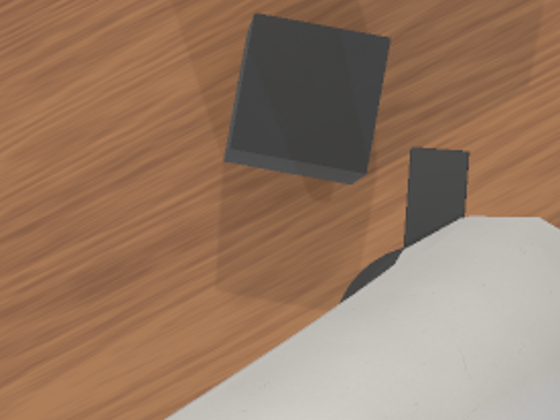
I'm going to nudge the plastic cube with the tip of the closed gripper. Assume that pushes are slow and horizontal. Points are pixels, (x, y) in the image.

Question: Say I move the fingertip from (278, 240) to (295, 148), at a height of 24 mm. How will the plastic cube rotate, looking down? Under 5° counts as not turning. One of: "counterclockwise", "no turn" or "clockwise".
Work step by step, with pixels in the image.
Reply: In the image, it goes mostly up.
The center of mass is at (304, 101).
The push's line passes through the center of mass.
Pushing up, through the center of mass, slides it with almost no turn.
Answer: no turn
